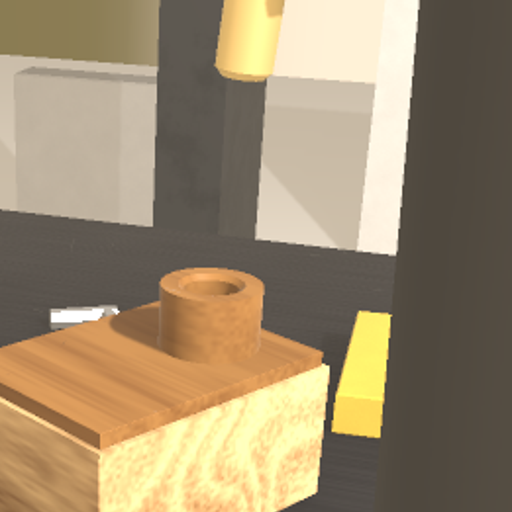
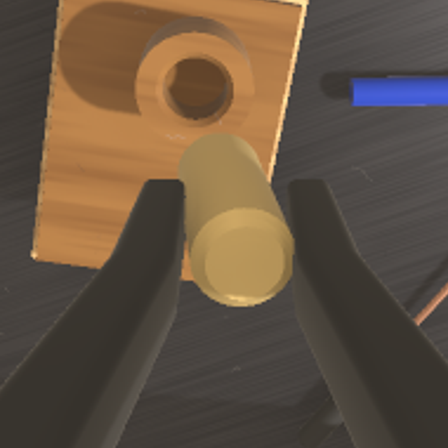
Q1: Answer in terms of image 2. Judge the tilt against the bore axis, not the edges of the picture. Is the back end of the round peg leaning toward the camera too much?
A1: Yes
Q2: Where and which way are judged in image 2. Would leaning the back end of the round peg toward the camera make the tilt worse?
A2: Yes
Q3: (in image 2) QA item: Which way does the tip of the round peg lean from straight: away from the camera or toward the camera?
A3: The tip leans 3° away from the camera.
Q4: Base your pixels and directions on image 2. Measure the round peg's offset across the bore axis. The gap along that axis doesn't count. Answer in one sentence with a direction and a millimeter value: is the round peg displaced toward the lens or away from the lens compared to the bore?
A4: It is displaced 1.9 mm toward the lens.
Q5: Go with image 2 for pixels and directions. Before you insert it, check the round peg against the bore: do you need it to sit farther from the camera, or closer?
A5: Farther
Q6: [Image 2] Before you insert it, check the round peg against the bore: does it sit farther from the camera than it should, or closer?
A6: Closer
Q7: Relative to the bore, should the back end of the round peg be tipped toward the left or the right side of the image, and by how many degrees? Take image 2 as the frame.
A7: Toward the left side, 4 degrees
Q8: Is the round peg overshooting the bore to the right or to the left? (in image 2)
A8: right
